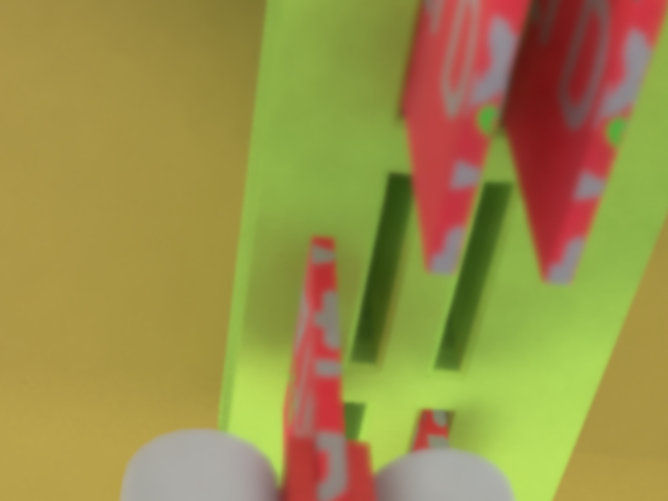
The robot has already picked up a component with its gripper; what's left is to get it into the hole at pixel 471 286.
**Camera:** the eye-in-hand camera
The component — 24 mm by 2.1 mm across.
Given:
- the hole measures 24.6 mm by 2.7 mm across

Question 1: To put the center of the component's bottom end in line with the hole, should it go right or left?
Right
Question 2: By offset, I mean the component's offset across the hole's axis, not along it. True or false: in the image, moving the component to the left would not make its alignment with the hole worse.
False
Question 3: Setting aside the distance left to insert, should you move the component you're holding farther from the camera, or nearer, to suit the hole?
Nearer
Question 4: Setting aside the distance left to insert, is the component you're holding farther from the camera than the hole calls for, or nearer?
Farther
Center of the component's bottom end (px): (306, 327)
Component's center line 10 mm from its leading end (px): (308, 406)
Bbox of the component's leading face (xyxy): [282, 234, 334, 409]
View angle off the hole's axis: 44.1 deg
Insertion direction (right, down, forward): [0.02, -0.61, 0.80]
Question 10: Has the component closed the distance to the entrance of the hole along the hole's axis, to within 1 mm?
Yes
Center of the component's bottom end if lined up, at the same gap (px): (472, 287)
